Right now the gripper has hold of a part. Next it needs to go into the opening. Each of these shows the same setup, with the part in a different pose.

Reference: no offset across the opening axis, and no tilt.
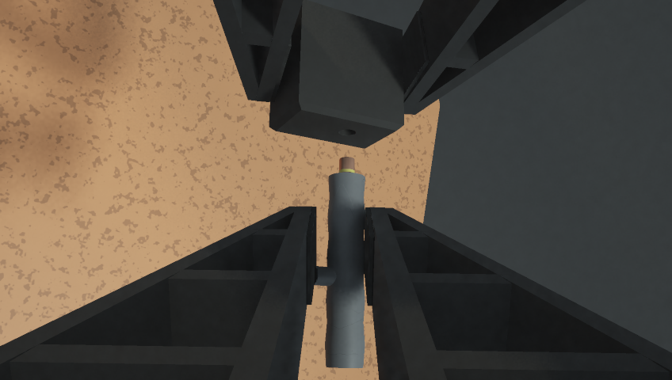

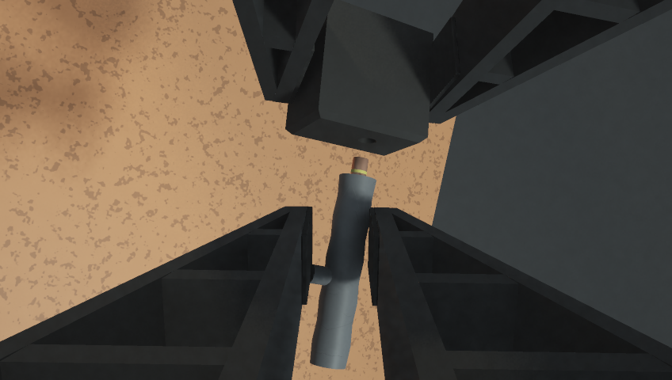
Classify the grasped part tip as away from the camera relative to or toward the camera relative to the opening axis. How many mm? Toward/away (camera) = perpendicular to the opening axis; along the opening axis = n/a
away, 4 mm
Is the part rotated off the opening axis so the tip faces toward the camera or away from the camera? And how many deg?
toward, 4 degrees
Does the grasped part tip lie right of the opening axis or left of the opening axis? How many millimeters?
left, 1 mm
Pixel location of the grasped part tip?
[361, 158]
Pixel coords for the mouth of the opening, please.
[367, 140]

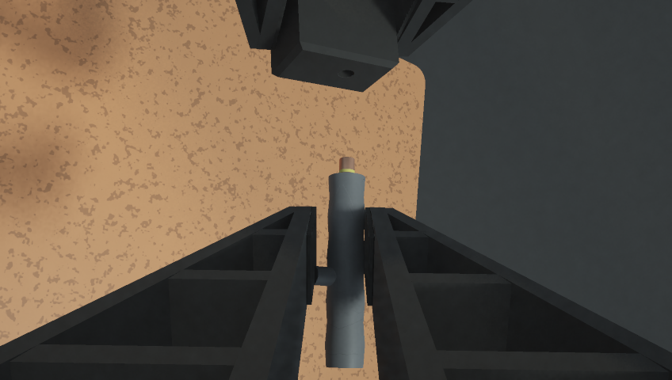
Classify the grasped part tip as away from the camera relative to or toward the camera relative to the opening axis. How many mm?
toward, 3 mm
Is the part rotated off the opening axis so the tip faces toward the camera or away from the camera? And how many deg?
0 degrees
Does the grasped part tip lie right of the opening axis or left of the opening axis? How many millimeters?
left, 1 mm
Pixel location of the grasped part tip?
[347, 159]
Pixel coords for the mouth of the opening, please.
[346, 73]

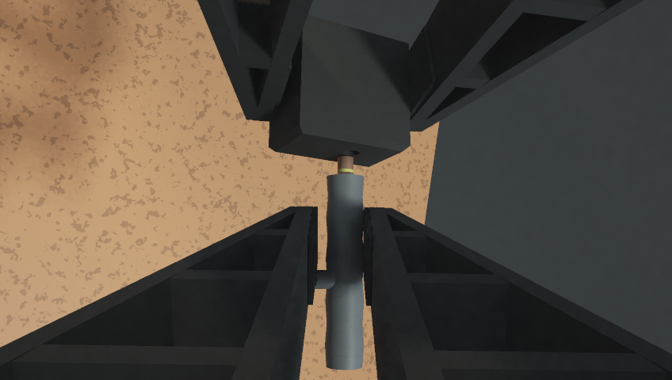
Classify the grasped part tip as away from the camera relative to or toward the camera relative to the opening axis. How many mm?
away, 2 mm
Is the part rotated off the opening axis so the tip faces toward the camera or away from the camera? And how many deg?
toward, 6 degrees
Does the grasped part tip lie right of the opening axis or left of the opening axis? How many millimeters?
left, 1 mm
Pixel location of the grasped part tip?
[345, 157]
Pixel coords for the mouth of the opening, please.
[350, 153]
